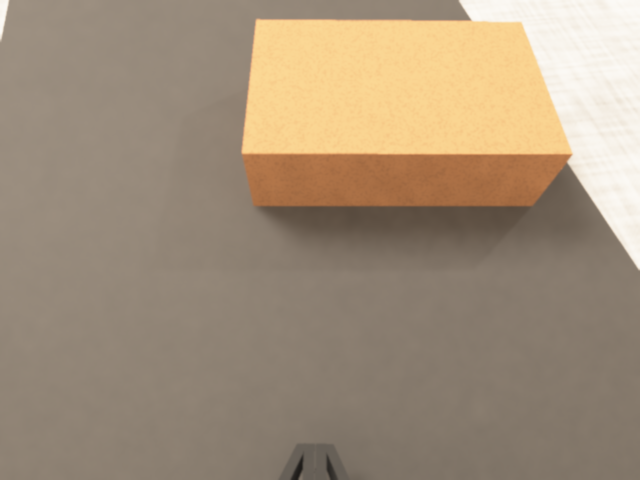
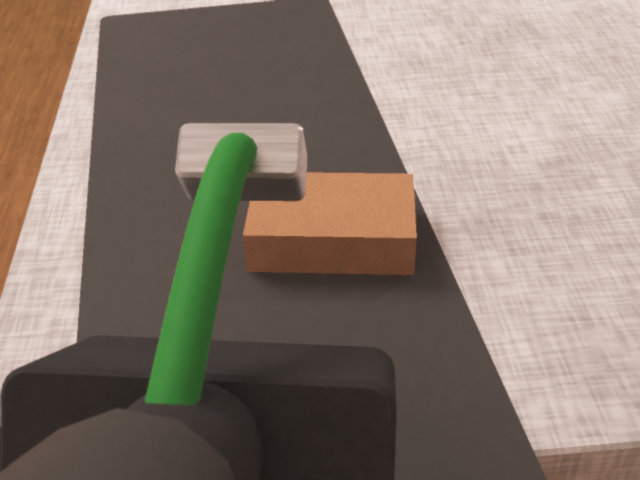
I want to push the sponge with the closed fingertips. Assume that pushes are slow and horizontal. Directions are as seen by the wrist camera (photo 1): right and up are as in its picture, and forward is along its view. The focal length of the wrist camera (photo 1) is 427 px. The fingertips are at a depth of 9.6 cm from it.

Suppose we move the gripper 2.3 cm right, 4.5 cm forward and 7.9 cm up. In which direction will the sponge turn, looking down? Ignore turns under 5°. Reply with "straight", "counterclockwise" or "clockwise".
straight
